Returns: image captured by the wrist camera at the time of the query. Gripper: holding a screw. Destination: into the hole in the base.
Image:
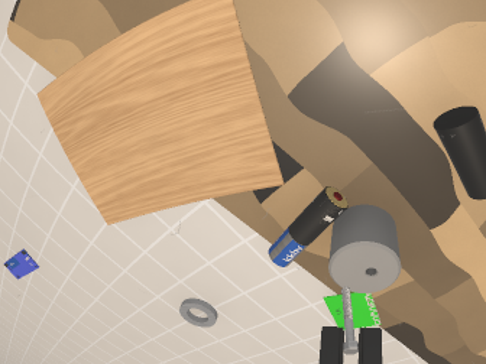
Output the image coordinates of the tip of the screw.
x=345, y=289

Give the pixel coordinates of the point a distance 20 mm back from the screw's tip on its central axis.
x=349, y=327

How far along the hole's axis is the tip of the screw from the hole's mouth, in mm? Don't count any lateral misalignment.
7.3 mm

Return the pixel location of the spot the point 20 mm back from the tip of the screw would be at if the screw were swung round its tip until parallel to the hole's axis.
x=344, y=324

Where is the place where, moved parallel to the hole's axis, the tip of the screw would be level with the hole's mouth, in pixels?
x=346, y=277

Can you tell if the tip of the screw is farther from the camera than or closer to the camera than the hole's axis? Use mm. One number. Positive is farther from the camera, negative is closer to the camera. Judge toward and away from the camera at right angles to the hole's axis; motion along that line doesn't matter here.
3.6

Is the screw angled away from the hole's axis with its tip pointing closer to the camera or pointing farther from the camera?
Closer

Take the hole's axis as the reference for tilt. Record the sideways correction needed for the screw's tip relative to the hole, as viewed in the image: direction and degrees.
Right, 6°

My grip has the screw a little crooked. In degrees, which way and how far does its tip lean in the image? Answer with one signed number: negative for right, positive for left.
6°

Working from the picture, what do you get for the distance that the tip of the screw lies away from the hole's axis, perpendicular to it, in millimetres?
12.2
